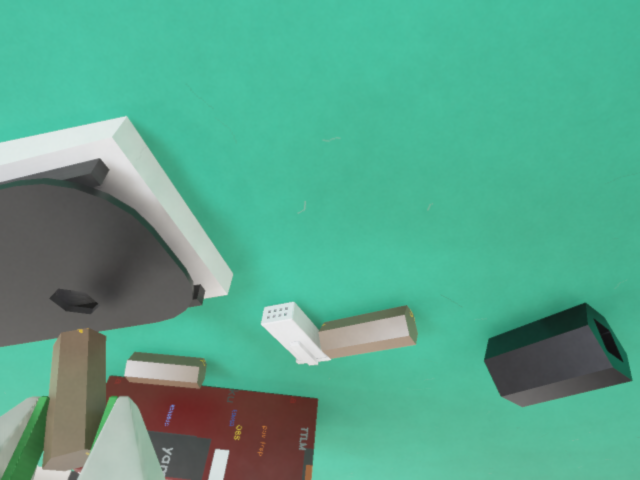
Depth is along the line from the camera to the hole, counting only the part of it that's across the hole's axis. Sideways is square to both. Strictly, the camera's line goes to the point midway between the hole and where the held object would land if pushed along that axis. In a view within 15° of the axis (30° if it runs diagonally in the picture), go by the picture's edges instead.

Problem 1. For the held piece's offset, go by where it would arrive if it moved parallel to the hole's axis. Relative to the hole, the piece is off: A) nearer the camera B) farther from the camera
B
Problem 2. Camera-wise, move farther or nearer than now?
Nearer
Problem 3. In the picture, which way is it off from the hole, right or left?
right
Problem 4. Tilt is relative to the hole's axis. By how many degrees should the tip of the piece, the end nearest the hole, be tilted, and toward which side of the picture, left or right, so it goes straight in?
16.5° to the right
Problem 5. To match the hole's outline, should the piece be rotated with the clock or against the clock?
with
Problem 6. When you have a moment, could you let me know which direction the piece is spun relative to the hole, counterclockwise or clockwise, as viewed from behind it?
Counterclockwise
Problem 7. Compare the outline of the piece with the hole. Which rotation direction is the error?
Counterclockwise
